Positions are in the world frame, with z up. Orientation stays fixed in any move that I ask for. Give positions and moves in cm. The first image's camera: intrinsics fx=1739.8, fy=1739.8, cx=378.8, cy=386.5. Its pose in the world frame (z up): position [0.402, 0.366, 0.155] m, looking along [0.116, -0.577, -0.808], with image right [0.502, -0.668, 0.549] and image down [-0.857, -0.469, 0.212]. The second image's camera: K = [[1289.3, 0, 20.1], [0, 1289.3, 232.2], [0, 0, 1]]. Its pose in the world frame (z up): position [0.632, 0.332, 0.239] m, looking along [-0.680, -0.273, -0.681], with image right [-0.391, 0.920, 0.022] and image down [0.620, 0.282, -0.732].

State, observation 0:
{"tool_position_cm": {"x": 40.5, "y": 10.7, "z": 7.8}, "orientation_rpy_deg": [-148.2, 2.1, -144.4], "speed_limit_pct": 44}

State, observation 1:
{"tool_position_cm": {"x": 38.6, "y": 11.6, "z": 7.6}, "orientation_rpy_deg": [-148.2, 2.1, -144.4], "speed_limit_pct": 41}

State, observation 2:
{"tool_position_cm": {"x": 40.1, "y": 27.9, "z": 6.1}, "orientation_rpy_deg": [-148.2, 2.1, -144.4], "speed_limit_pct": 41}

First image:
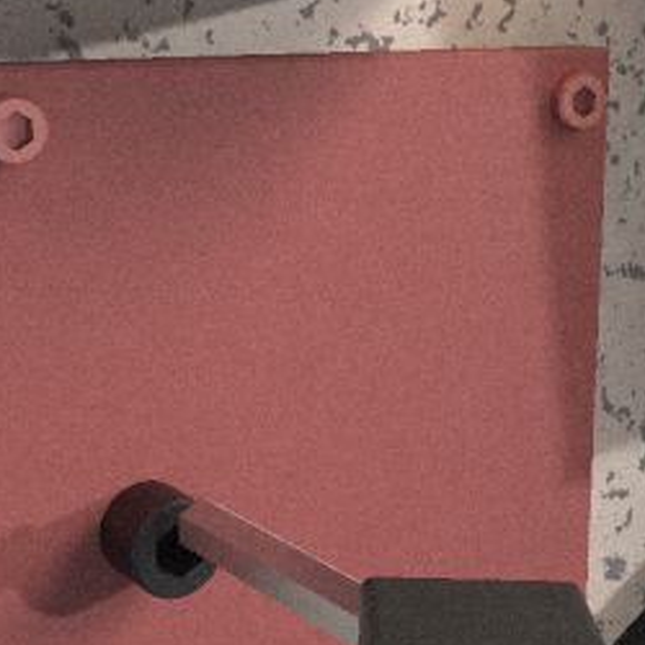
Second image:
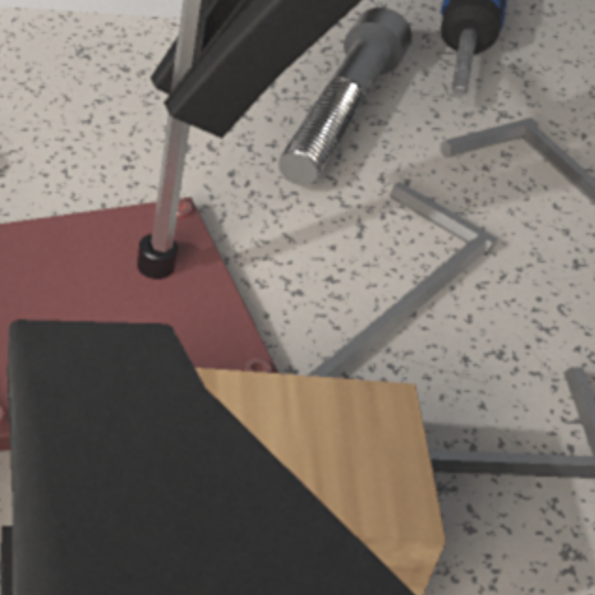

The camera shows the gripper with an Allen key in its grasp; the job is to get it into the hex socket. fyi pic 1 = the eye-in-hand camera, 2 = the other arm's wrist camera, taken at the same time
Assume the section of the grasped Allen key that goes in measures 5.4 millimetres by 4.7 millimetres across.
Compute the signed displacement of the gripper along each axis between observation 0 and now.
{"x": -0.4, "y": 17.2, "z": -1.7}
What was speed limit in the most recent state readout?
41%
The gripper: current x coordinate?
40.1 cm
